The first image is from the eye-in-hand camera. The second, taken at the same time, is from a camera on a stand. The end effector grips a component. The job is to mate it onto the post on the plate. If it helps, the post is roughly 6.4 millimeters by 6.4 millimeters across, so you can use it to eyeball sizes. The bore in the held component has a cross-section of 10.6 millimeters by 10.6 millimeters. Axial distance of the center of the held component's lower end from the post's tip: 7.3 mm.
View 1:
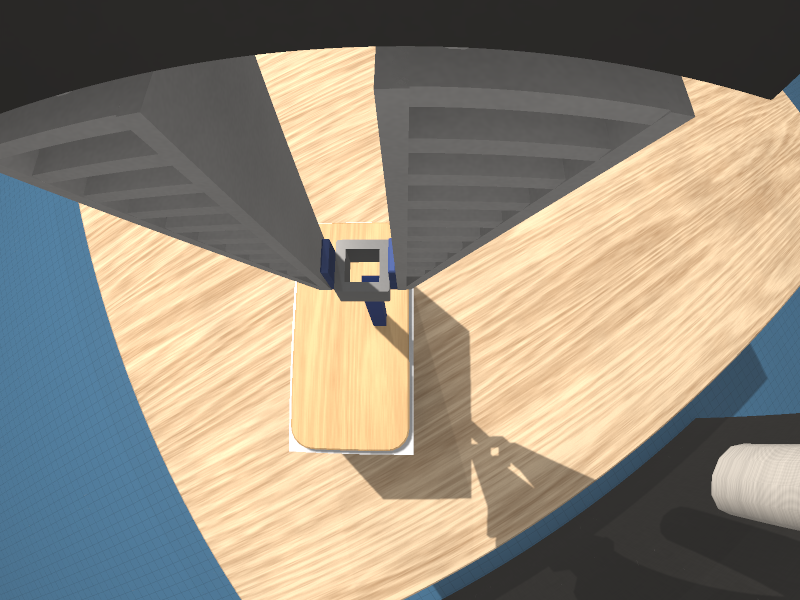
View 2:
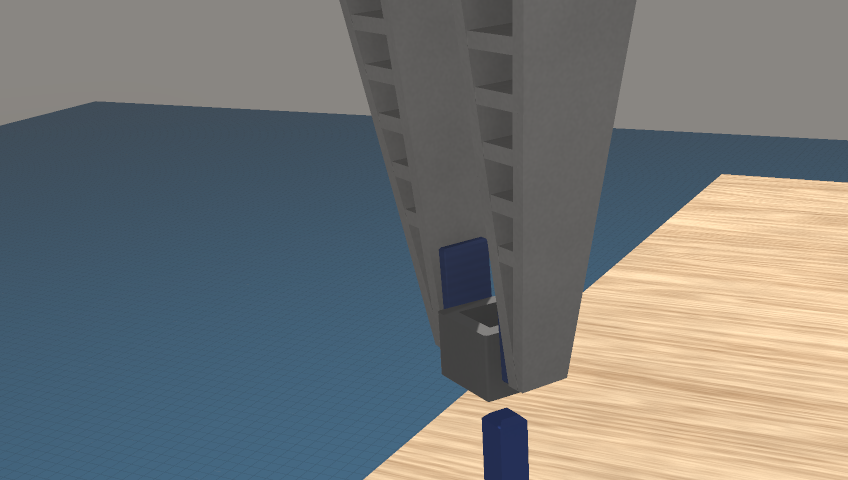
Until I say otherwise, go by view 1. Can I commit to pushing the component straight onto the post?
Yes. It's lined up and straight, so slide it straight on.
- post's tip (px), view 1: (370, 283)
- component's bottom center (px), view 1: (365, 277)
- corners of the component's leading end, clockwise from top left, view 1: (341, 253), (391, 253), (390, 301), (339, 301)
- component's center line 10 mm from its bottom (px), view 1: (363, 268)
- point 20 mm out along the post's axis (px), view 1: (365, 265)
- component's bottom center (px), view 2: (500, 377)
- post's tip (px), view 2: (504, 413)
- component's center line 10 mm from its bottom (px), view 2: (498, 328)
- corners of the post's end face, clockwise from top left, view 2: (489, 412), (506, 407), (518, 414), (501, 420)
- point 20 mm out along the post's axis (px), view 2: (500, 316)
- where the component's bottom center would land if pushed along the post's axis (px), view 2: (501, 412)
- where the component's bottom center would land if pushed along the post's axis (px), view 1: (367, 283)

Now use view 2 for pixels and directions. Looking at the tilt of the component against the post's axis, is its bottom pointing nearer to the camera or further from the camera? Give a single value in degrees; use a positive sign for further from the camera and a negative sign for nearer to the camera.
0

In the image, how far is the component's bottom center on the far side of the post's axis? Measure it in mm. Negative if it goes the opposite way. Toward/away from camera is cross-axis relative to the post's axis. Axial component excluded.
0.8
